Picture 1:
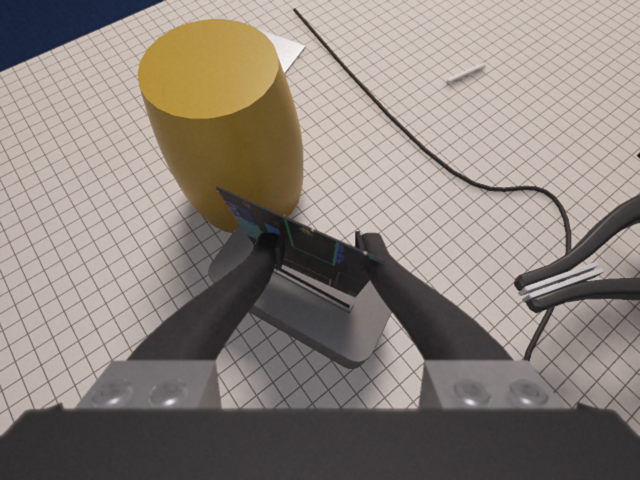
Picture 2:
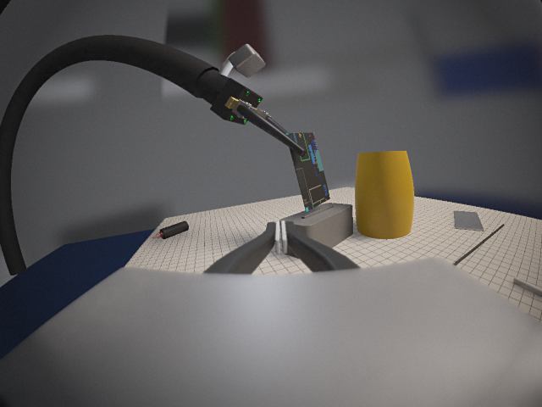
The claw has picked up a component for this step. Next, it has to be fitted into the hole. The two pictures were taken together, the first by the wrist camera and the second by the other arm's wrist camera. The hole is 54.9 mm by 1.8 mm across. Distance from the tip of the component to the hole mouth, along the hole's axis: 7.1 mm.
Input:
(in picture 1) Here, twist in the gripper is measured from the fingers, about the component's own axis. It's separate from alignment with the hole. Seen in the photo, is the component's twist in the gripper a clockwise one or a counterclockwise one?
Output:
It's a clockwise twist.
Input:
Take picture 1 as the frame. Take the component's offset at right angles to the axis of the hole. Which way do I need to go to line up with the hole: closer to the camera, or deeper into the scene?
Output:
Closer to the camera.
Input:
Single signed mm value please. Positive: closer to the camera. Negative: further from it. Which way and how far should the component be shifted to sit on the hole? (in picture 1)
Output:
1
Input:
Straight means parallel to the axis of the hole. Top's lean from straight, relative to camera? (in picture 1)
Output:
9° toward the camera.
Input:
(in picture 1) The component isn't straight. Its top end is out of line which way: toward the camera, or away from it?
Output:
toward
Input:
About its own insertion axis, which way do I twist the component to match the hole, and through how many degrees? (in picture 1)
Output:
Clockwise, through 4 degrees.
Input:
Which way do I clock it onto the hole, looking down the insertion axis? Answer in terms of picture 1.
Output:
Clockwise
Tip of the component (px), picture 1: (307, 275)
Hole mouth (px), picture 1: (303, 282)
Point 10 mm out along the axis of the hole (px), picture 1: (302, 276)
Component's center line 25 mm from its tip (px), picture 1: (305, 265)
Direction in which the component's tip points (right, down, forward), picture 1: [0.00, 0.27, 0.96]
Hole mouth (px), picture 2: (318, 210)
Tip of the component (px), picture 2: (319, 204)
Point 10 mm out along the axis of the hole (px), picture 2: (318, 202)
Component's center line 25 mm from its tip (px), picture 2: (314, 184)
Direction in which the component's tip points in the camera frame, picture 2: [0.26, 0.96, 0.13]
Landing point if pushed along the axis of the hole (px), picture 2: (319, 210)
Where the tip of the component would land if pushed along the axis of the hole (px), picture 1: (307, 279)
